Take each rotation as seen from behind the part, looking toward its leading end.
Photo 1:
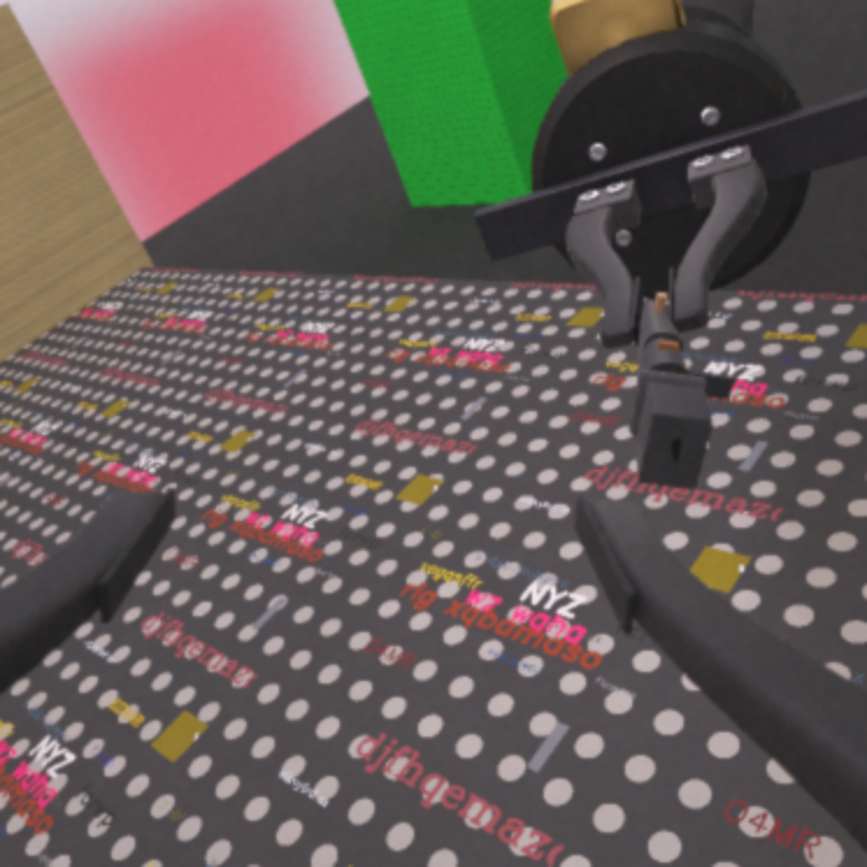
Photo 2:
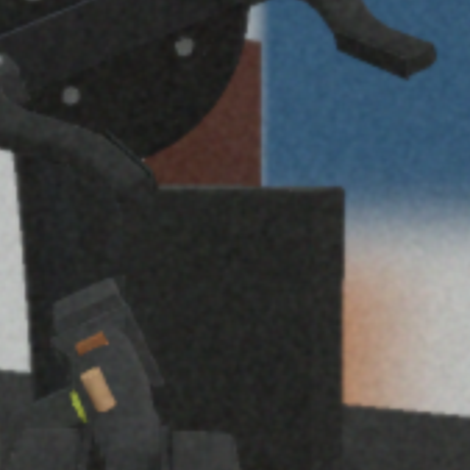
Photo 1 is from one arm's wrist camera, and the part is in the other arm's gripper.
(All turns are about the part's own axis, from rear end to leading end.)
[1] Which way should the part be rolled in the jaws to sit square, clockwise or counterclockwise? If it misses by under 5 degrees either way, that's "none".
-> clockwise

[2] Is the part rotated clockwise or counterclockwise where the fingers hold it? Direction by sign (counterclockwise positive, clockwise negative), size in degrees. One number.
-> 25.5
